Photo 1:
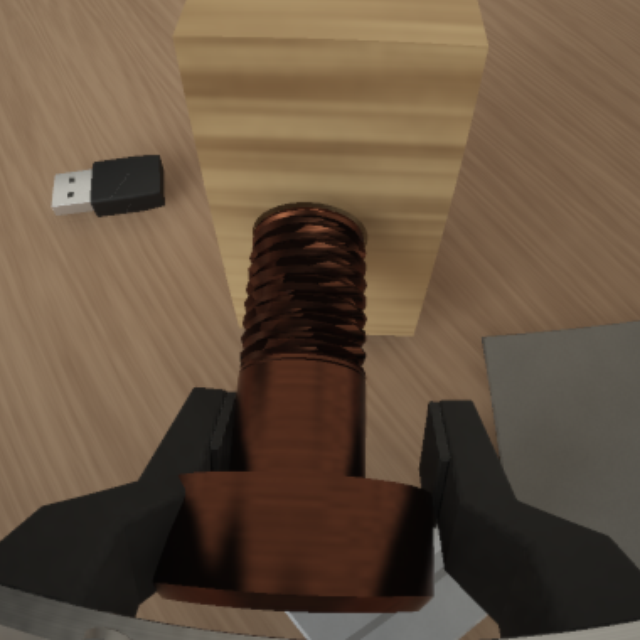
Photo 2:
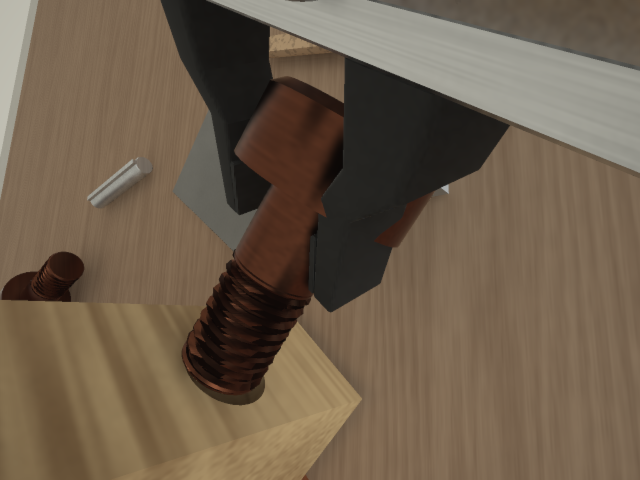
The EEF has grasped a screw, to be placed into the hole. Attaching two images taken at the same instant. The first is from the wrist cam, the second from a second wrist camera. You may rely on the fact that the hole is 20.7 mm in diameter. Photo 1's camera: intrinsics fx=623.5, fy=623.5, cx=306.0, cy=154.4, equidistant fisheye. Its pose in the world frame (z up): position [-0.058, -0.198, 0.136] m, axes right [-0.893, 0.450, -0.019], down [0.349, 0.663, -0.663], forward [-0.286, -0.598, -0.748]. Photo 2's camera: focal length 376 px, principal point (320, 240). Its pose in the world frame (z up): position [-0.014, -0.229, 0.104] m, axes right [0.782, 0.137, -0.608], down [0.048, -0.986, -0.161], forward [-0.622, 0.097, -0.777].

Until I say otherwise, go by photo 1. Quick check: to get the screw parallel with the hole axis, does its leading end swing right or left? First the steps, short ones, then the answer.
Leading end at (308, 237)
50 mm back along its center line: (294, 533)
If it were straight, that would be at (283, 532)
The difference has a component of 10.3 px right
At about 7.3 px/mm, that's 10.3 / 7.3 = 1.4 mm
Its back end leans asin(1.4 / 50) = 2° that way, so its leading end points left
Answer: right

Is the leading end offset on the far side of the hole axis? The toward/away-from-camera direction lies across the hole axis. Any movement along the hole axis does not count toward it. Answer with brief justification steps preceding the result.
Photo 1: leading end at (308, 237), hole at (309, 237)
Photo 2: leading end at (221, 364), hole at (226, 369)
Let g be the gap along the axis, d the offset away from photo 1's camera, and s the offset to the right in photo 1
s ≈ -0.2 mm
In photo 1 it looks 0.1 mm out along the axis: 0.83 g + 0.56 d = 0.1
In photo 2 it looks -1.7 mm across the axis (right is positive): 0.67 d - 0.74 s = -1.7
Solving: g = 2.0 mm, d = -2.8 mm
Answer: no
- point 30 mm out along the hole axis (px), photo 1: (296, 396)
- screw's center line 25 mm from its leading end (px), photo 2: (272, 276)
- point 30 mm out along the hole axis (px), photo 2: (289, 267)
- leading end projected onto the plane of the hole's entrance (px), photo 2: (217, 370)
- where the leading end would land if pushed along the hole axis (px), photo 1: (309, 228)
